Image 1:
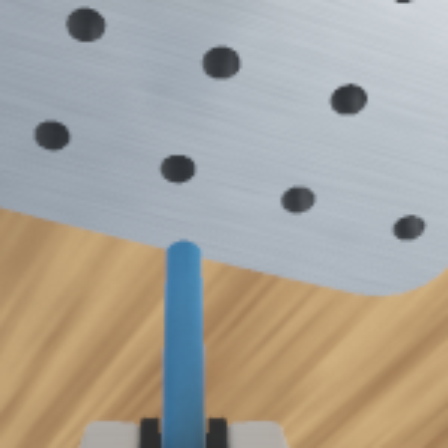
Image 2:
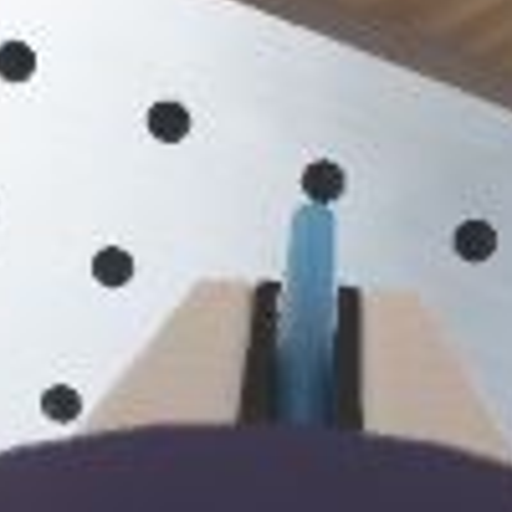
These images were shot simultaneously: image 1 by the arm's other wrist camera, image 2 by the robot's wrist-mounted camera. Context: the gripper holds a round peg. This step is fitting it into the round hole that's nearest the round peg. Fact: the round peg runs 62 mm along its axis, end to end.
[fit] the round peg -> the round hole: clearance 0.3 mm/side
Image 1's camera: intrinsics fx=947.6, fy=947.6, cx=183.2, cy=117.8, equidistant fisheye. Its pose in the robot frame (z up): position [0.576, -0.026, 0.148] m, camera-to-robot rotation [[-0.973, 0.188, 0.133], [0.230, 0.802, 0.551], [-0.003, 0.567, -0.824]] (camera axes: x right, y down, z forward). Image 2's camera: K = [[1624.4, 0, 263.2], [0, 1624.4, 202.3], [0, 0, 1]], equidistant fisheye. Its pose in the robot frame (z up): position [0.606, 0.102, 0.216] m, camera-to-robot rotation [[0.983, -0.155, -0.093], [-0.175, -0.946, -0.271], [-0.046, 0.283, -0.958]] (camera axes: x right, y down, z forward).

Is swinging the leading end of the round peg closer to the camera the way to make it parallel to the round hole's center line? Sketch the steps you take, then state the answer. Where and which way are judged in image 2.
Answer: If it were straight, the round peg would be seen about 17° from end-on
It's seen about 19° from end-on
Its rear end leans 19 - 17 = 2° farther from the camera, so its leading end points closer to the camera
Answer: No
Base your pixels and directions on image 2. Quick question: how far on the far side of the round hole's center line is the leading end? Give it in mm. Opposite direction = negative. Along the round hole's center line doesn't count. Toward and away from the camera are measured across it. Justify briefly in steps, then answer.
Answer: Image 2: leading end at (313, 223), round hole at (323, 181)
Image 1: leading end at (183, 254), round hole at (178, 169)
Let g be the gap along the axis, d the offset away from image 2's camera, and s the offset to the right in image 2
s ≈ -0.9 mm
In image 2 it looks 4.3 mm out along the axis: 0.27 g + 0.96 d + 0.01 s = 4.3
In image 1 it looks 11.0 mm out along the axis: 0.61 g - 0.79 d + 0.03 s = 11.0
Solving: g = 17.5 mm, d = -0.4 mm
Answer: -0.4
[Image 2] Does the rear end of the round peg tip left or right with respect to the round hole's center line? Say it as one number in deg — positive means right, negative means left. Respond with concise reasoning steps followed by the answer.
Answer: Leading end at (313, 223)
30 mm back along its center line: (305, 340)
If it were straight, that would be at (307, 328)
The difference has a component of 1.4 px left
At about 11.88 px/mm, that's 1.4 / 11.88 = 0.1 mm
Its rear end leans asin(0.1 / 30) = 0° that way
Answer: 0
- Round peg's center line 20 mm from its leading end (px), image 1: (183, 369)
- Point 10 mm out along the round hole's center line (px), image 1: (177, 214)
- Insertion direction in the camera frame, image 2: [0.05, -0.28, 0.96]
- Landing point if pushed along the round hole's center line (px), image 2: (316, 177)
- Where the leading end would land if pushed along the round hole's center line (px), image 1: (184, 171)
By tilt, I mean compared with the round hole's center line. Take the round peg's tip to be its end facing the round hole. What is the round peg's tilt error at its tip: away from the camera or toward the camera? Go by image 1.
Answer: The tip is off by 2° away from the camera.
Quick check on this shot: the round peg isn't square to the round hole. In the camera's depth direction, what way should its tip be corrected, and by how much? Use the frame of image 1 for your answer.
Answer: Toward the camera, 2°
